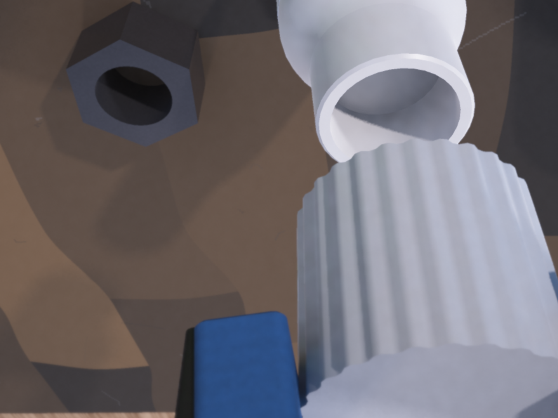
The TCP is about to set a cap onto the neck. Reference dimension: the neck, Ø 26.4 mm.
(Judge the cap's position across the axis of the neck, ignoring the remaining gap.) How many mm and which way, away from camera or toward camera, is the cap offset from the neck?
4 mm toward the camera.
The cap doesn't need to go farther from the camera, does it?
Yes, it does.
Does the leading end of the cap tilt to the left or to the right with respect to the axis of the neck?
right
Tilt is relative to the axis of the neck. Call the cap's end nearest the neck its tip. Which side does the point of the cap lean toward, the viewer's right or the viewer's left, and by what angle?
The viewer's right, 2.8°
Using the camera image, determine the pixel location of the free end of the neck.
(394, 120)
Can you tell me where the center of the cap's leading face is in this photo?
(411, 223)
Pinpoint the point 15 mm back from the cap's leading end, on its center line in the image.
(426, 316)
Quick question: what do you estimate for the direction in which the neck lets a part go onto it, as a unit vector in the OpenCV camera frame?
[-0.02, -0.70, 0.71]
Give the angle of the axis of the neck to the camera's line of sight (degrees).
42.1
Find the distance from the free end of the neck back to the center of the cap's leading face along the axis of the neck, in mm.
25
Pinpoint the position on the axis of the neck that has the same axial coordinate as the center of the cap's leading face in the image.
(422, 238)
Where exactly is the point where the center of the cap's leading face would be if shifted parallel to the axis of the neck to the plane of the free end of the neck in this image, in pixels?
(384, 106)
